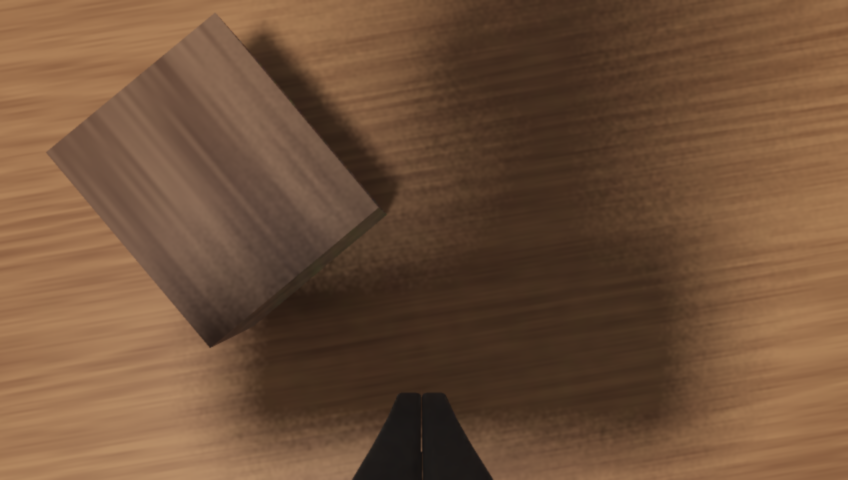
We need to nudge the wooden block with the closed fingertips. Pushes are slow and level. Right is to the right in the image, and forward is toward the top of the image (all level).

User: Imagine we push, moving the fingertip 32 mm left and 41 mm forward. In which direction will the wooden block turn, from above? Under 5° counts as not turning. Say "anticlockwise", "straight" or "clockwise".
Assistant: straight

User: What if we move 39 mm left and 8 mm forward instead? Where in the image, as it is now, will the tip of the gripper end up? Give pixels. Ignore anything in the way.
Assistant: (269, 369)

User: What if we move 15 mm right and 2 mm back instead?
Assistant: (480, 409)

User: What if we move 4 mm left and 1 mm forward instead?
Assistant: (406, 397)

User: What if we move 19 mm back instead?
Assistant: (421, 474)
